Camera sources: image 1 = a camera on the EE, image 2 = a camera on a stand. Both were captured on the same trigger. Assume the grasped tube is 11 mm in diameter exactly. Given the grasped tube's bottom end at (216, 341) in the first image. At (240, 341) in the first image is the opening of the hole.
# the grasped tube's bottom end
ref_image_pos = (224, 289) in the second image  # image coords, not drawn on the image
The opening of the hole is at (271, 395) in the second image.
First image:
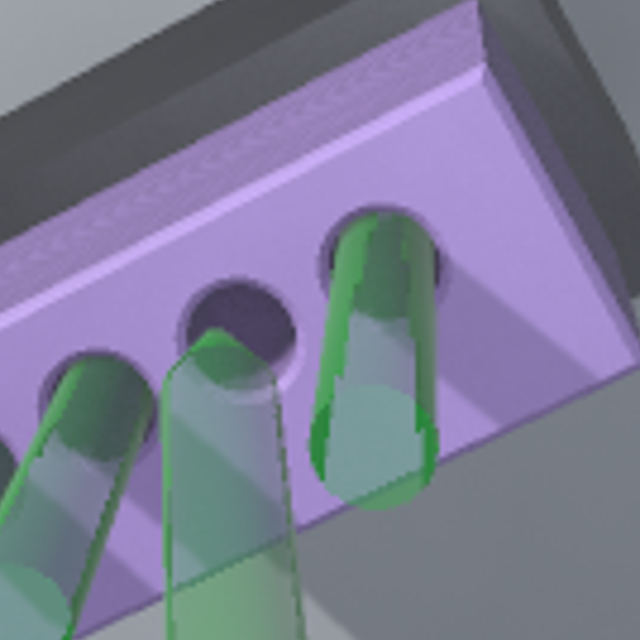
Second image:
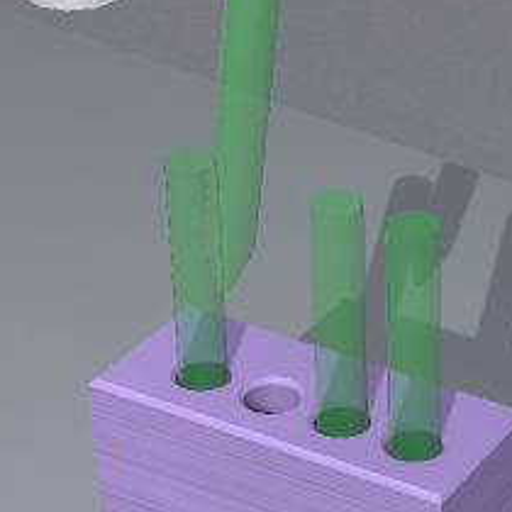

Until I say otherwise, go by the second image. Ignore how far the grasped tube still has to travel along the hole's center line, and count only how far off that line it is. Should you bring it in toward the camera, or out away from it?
Out away from it

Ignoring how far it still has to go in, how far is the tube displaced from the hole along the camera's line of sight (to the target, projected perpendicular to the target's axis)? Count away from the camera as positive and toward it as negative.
-4 mm

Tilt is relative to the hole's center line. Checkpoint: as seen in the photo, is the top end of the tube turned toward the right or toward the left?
right

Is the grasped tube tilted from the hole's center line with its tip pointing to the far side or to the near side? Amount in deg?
near side, 12°

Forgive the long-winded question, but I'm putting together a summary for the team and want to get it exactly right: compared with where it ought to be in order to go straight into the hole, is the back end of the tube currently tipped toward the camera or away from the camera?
Away
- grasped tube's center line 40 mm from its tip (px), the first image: (233, 604)
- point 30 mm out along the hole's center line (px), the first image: (215, 439)
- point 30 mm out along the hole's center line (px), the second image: (266, 277)
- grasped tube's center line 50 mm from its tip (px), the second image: (247, 59)
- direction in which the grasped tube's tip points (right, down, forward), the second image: [-0.13, 0.95, 0.29]
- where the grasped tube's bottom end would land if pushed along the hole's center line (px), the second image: (231, 408)
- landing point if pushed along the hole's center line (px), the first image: (241, 255)

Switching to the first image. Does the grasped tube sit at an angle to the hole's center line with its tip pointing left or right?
left

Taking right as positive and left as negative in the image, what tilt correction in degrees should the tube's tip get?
10°

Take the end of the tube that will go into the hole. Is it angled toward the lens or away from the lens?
Toward the lens
